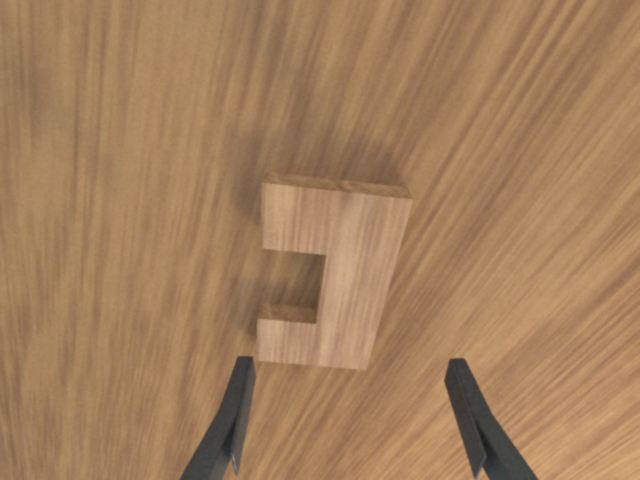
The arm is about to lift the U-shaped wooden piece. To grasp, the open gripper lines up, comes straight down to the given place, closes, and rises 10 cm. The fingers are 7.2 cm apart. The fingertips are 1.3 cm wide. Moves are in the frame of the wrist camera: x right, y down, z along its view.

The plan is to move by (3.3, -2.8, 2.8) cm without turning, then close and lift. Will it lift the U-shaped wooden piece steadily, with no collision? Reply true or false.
false

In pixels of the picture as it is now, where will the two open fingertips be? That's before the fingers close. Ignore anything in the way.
(337, 283) and (497, 284)

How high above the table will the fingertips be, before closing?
0.3 cm
